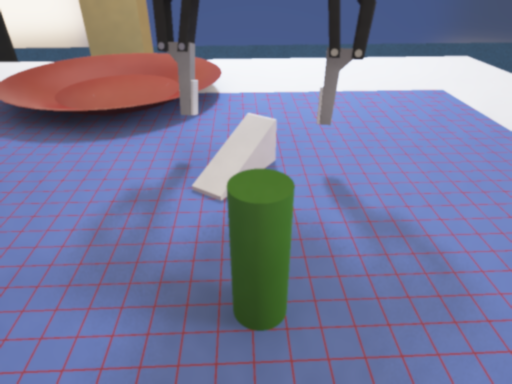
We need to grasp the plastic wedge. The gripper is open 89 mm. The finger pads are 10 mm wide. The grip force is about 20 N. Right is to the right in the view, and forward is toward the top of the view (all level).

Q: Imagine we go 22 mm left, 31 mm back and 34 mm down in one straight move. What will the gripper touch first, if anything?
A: The table
